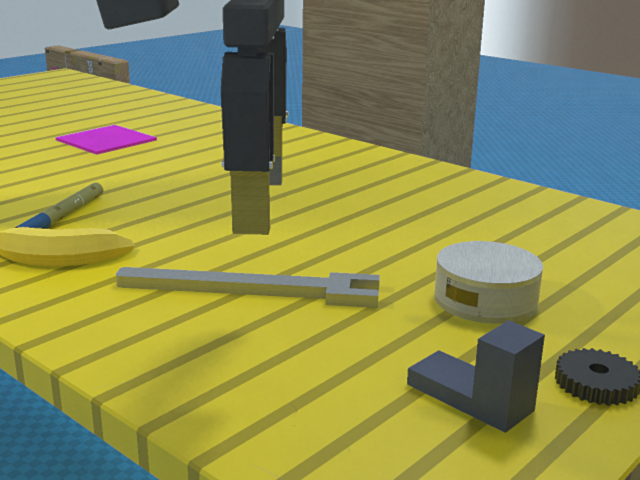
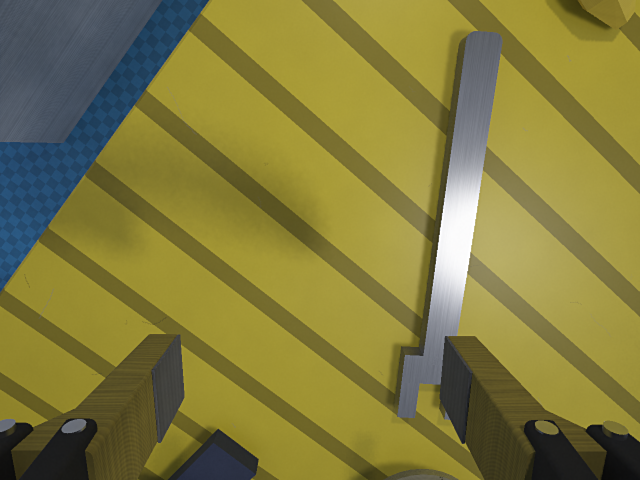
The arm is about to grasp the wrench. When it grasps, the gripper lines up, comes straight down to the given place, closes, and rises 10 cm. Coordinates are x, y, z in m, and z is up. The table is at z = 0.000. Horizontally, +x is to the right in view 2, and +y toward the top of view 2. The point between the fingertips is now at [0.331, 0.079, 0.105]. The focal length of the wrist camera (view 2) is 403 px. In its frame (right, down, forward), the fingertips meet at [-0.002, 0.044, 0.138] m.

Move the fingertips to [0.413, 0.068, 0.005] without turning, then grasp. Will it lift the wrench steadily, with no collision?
Yes

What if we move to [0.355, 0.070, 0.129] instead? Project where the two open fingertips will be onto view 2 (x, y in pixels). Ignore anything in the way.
[239, 436] and [545, 437]

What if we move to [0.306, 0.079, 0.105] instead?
[109, 366] and [369, 368]

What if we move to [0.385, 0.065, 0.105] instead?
[339, 401] and [590, 402]

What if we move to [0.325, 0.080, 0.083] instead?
[184, 334] and [409, 335]

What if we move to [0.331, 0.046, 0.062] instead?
[218, 381] and [408, 381]

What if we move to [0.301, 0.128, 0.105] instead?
[73, 223] and [356, 226]

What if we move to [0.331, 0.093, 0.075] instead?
[203, 295] and [421, 296]
